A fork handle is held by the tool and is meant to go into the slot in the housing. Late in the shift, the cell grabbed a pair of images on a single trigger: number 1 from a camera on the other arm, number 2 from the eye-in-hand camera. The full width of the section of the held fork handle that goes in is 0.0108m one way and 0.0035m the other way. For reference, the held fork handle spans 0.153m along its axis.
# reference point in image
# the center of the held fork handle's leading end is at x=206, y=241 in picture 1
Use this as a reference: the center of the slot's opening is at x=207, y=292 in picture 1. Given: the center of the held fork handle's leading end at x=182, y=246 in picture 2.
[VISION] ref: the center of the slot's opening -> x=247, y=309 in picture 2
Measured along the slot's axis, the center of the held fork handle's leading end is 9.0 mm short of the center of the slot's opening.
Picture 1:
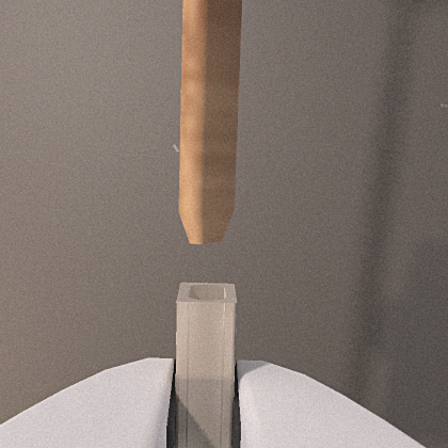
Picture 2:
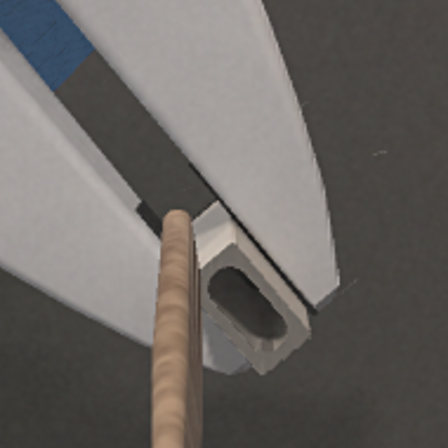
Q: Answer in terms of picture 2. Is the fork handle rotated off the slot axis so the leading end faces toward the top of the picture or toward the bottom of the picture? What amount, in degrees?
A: Up, 1°
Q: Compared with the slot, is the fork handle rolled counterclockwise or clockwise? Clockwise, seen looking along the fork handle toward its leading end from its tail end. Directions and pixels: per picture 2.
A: Clockwise
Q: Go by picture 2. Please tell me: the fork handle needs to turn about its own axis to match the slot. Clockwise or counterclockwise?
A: Counterclockwise
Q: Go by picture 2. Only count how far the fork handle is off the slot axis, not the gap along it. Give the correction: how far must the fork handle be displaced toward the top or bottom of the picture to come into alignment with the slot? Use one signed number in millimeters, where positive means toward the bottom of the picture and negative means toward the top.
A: +10.0 mm
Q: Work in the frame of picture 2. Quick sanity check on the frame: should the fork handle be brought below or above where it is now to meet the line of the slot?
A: Below
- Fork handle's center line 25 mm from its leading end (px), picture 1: x=212, y=38
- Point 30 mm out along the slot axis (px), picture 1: x=212, y=79
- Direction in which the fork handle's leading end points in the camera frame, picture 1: [-0.03, 0.96, 0.27]
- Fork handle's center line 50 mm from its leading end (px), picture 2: x=178, y=363
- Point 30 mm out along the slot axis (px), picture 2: x=253, y=373
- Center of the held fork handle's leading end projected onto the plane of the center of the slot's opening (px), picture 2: x=183, y=231
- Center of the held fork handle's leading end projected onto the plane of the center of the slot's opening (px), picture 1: x=204, y=309
